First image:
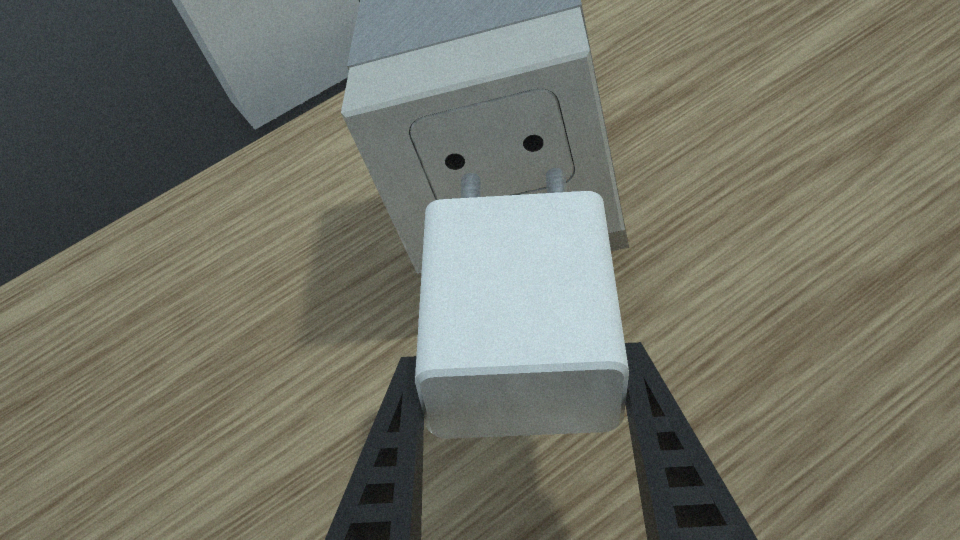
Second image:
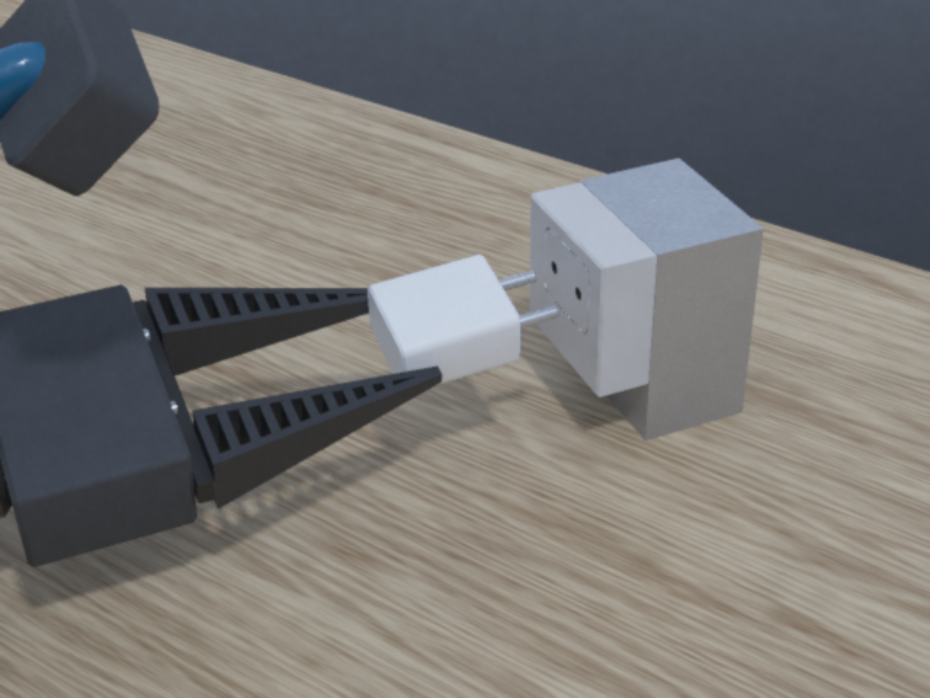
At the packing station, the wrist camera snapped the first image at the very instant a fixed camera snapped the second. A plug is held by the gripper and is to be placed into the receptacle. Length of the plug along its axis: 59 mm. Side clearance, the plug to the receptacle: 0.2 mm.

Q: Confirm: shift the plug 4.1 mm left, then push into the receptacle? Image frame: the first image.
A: No. Tilt the plug's rear end 4° toward the camera, pivoting on its tip. Twist it 11° counterclockwise, as seen from its rear end. Then make that move, and slide it straight in.
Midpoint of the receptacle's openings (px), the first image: (493, 152)
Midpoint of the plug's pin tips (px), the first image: (512, 176)
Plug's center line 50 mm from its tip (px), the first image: (521, 361)
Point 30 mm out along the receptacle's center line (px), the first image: (497, 238)
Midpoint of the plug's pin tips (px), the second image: (545, 293)
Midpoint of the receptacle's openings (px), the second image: (566, 280)
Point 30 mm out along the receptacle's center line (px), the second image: (488, 299)
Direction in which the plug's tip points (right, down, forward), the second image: [0.93, -0.28, 0.25]
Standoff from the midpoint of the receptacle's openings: 9.9 mm
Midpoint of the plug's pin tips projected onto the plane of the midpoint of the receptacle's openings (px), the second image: (571, 286)
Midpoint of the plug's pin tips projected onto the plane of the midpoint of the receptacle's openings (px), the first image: (511, 149)
